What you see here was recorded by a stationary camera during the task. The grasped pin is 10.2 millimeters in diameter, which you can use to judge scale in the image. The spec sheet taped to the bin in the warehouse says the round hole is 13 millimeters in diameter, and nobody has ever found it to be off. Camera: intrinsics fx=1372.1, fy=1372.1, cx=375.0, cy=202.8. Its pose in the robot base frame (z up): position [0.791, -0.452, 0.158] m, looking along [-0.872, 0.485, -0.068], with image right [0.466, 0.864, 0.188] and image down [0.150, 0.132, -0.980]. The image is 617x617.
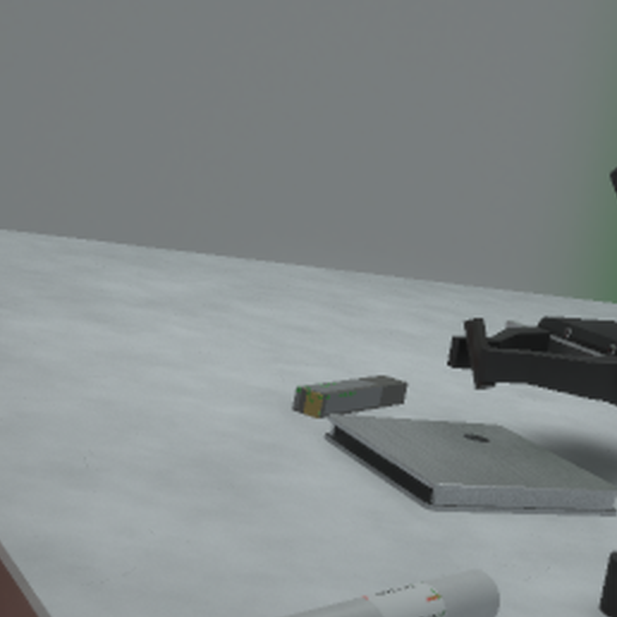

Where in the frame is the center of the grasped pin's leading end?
(485, 387)

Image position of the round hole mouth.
(476, 438)

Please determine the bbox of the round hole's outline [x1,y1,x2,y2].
[463, 434, 489, 442]

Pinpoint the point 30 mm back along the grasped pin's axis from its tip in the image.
(474, 326)

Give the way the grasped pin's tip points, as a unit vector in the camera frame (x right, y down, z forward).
[0.15, 0.94, -0.30]

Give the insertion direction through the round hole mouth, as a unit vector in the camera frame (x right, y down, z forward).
[-0.19, 0.98, 0.07]

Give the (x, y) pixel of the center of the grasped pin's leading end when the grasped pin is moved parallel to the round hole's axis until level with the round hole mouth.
(475, 439)

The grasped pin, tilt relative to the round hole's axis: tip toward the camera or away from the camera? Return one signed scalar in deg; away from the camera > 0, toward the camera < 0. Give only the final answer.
-21

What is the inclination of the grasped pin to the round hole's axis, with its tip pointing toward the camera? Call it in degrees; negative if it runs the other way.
21

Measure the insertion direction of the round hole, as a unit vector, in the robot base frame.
[0.00, 0.00, -1.00]

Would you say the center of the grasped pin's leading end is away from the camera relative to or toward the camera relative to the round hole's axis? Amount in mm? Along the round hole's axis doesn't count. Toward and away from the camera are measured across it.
Can't tell exactly from this view: probably between 14 mm toward and 7 mm away. I'd look again from closer, or from another side.

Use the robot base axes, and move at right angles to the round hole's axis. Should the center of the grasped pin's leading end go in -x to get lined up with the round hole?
Yes

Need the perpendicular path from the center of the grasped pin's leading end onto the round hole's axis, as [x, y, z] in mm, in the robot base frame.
[-3.3, 2.8, 0.0]

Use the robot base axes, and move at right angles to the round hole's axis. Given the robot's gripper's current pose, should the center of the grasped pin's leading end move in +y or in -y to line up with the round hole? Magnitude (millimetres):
+y, 3 mm

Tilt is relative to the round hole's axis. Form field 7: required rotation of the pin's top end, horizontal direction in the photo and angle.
Right, 21°
